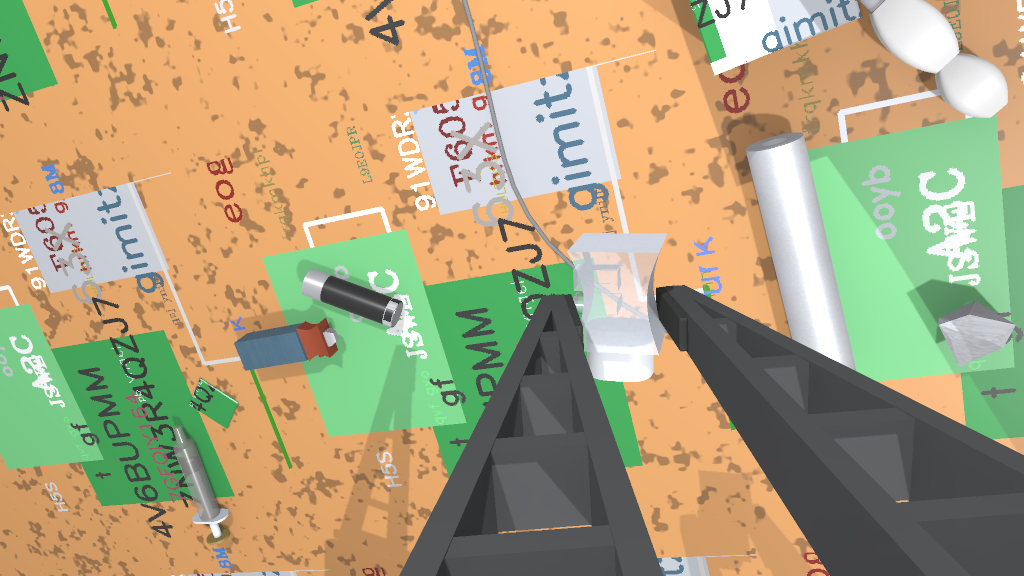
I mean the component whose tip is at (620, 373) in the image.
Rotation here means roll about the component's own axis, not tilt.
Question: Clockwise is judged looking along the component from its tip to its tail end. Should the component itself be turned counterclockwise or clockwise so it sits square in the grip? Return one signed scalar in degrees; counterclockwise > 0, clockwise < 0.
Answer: -17
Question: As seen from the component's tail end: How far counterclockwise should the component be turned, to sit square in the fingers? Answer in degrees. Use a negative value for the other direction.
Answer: +17
